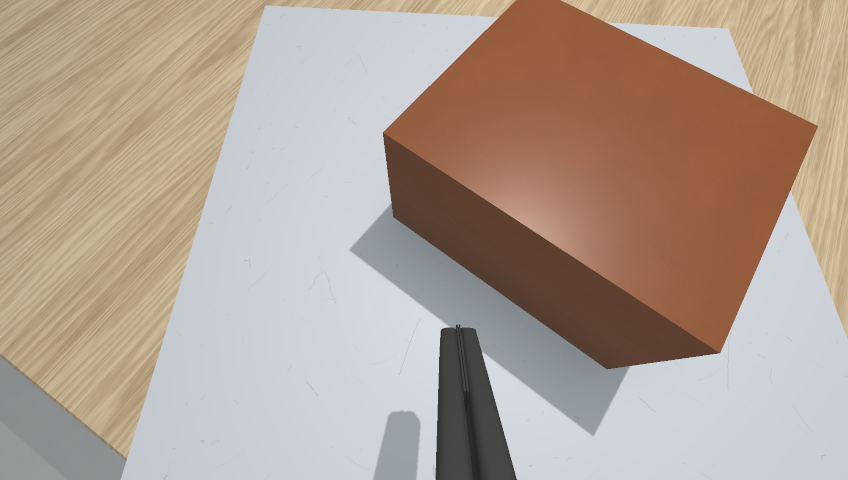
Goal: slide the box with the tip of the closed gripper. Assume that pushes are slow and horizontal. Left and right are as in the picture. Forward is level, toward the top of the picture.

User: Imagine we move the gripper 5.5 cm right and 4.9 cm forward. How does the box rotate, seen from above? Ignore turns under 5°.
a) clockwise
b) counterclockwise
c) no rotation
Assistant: b
